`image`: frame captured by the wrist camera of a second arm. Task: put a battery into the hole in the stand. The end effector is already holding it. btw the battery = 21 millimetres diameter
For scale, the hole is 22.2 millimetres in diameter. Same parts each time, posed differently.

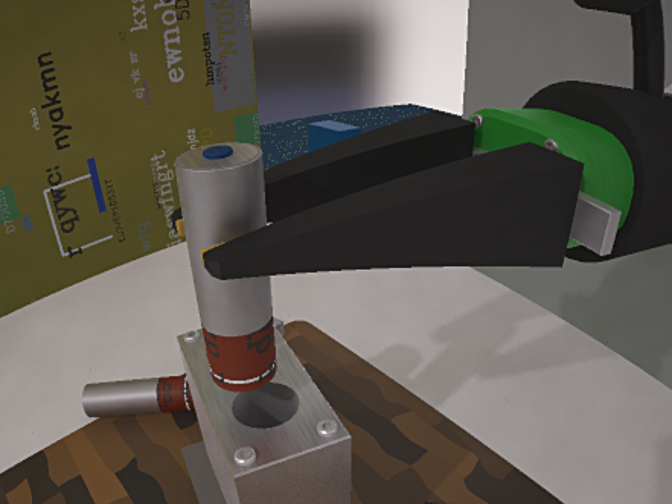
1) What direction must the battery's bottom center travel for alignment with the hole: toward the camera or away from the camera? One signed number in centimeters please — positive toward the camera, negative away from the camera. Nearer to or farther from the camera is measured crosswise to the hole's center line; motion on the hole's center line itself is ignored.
0.41
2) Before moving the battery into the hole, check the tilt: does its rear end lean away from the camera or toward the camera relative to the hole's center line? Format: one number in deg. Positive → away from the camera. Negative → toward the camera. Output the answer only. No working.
-4
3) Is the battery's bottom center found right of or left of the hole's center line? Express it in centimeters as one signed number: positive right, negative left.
-0.51
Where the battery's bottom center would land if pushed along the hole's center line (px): (248, 398)

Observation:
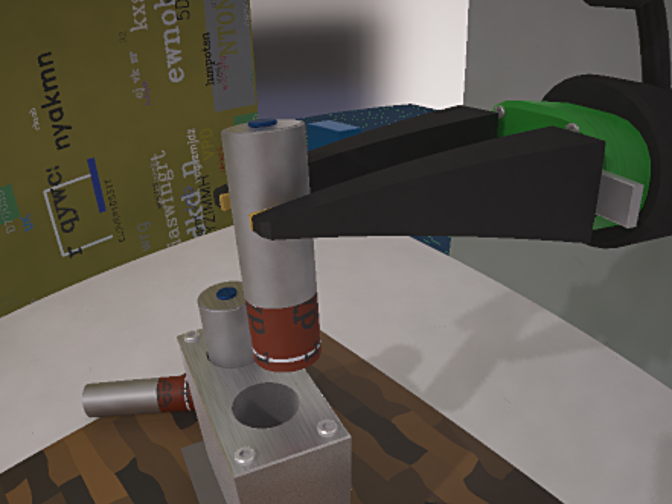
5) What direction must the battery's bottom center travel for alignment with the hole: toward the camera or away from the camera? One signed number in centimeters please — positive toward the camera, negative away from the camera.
0.37
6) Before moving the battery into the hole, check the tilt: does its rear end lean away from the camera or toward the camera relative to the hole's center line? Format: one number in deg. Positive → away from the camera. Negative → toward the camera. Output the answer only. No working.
4
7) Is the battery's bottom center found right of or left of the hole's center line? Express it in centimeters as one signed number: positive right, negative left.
0.89
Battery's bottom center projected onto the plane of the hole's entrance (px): (291, 393)

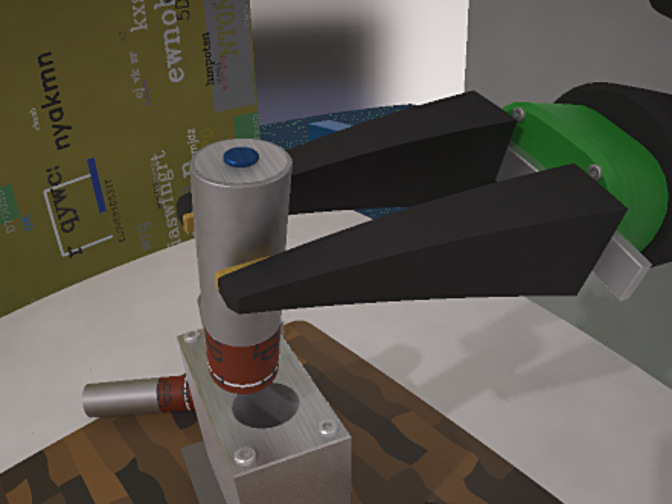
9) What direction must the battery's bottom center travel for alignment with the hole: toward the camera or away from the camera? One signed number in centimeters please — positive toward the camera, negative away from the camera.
-0.12
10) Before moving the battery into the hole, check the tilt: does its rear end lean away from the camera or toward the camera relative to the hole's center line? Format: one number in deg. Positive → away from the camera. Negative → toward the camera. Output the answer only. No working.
-15
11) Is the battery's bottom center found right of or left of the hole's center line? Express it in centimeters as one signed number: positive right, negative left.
-0.49
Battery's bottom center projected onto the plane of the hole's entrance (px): (250, 409)

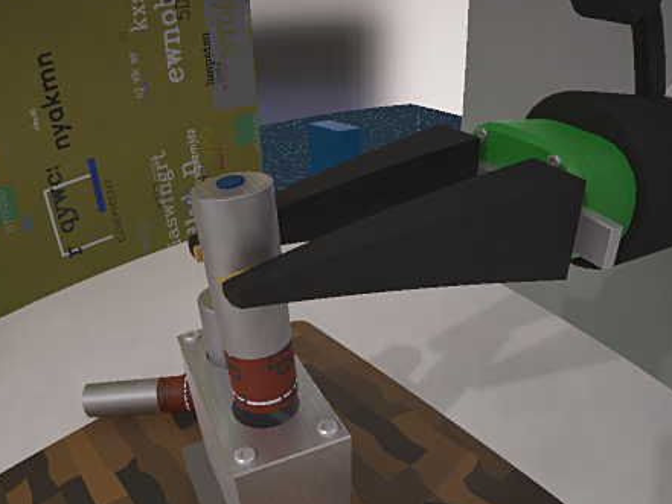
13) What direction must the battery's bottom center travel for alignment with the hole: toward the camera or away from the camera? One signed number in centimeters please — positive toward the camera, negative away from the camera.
0.24
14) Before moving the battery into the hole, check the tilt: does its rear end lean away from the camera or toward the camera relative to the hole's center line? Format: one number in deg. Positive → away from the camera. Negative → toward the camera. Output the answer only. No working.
-1
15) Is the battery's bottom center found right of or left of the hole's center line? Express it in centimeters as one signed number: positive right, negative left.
0.08
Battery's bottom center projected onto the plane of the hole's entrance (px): (267, 399)

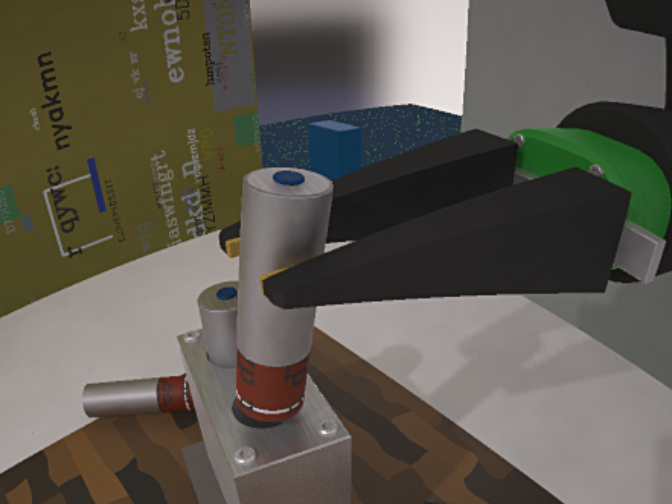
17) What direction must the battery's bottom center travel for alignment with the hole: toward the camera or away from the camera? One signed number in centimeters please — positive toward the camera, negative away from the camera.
-0.50
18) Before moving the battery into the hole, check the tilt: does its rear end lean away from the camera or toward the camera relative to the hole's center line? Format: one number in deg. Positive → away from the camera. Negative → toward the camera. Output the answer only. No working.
-3
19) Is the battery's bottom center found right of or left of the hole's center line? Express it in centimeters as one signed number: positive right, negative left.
0.16
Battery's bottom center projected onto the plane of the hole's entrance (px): (272, 414)

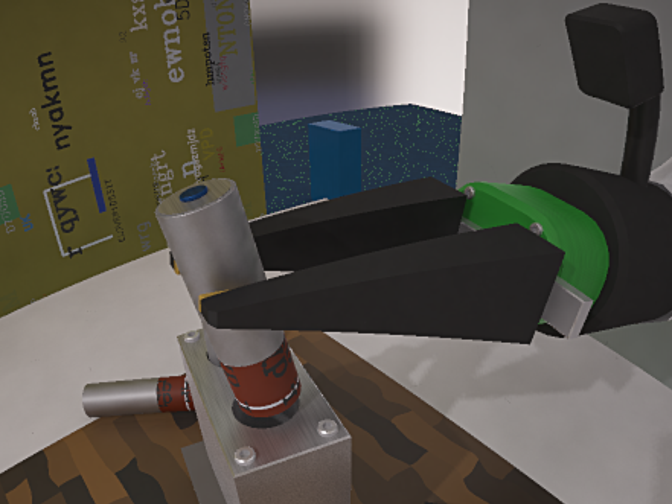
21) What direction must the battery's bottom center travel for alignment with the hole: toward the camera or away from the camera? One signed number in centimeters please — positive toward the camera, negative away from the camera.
0.06
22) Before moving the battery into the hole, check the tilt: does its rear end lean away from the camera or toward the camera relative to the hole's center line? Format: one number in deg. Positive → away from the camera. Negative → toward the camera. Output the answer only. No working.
-1
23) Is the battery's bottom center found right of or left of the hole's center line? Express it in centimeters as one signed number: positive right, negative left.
0.19
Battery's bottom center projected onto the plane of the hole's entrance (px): (271, 402)

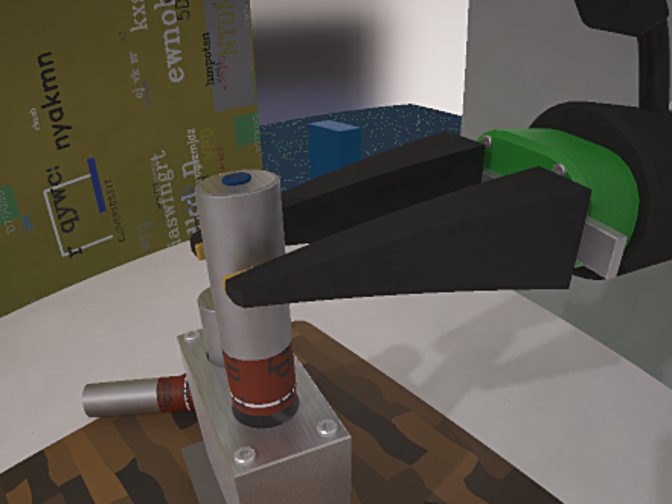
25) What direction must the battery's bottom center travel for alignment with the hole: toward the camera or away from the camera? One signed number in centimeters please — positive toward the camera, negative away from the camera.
0.00
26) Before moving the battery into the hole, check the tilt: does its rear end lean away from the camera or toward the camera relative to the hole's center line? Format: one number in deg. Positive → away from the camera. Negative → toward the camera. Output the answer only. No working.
0
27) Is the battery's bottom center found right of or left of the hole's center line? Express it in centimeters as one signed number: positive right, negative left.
0.00
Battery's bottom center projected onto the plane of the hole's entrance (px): (265, 404)

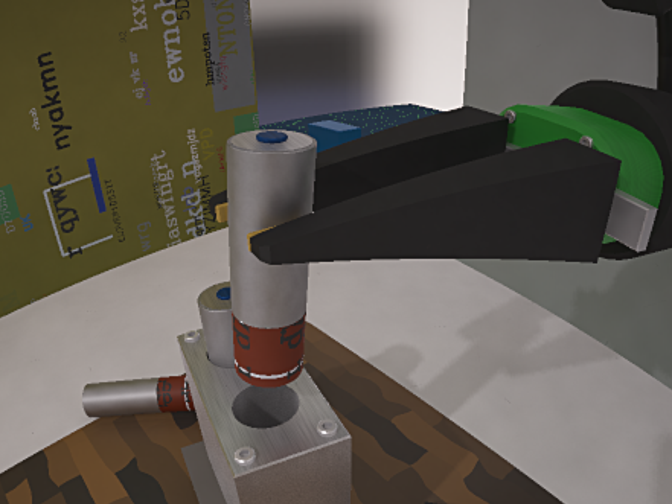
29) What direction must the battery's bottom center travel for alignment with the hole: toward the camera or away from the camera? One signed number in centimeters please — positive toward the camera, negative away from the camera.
0.05
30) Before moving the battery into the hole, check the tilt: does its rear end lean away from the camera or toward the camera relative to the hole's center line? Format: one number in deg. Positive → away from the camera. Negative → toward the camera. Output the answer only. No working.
-3
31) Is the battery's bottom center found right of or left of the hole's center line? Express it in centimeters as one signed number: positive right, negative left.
0.27
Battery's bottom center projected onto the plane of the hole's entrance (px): (273, 402)
